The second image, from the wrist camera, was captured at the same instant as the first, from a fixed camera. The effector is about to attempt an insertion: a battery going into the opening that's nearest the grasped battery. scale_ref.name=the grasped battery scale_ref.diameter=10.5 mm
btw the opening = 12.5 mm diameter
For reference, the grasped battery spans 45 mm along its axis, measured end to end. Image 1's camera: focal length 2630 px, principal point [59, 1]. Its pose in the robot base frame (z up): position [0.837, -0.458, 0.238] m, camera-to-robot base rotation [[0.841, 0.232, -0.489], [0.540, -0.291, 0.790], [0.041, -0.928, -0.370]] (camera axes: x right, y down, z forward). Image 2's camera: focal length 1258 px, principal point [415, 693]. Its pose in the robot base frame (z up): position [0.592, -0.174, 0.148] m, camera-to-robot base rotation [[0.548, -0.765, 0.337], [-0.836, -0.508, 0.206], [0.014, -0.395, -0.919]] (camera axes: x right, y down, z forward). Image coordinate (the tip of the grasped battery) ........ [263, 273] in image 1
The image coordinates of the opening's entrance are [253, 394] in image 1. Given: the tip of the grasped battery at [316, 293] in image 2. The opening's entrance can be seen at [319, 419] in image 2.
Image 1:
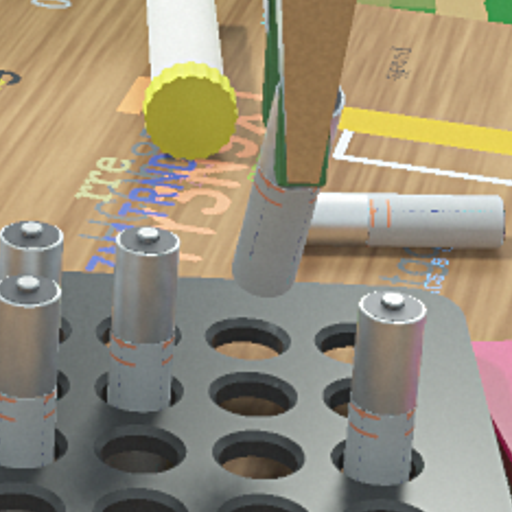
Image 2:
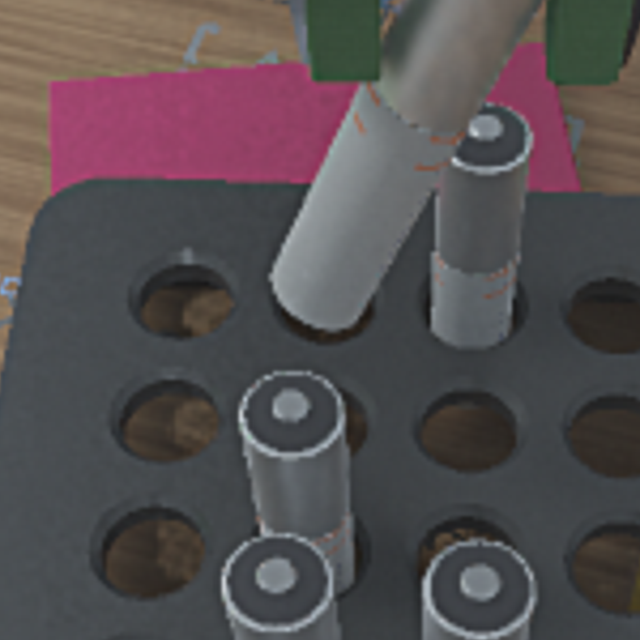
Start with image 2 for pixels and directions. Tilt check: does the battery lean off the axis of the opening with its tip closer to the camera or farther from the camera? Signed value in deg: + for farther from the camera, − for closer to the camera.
-2
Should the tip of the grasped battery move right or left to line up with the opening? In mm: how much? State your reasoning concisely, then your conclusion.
Tip at [316, 293], opening at [319, 419]
Gap along the axis ≈ 23.1 mm
Pushed straight in, it lands at [326, 419]
Its miss has a component of 7.7 px right
Scale that way ≈ 7.96 px/mm
Offset = 7.7 / 7.96 = 1.0 mm
So: left, 1.0 mm
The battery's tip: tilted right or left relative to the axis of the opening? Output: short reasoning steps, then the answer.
Tip at [316, 293]
30 mm back along its center line: [435, 67]
If it were straight, that would be at [295, 56]
The difference has a component of 140.2 px right
At about 11.3 px/mm, that's 140.2 / 11.3 = 12.4 mm
Its back end leans asin(12.4 / 30) = 24° that way, so its tip points left
So: left
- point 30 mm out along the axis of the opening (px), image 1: [265, 232]
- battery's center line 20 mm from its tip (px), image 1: [284, 195]
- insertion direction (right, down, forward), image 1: [-0.04, 0.93, 0.37]
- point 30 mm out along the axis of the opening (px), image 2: [302, 247]
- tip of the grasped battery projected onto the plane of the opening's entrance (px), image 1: [253, 397]
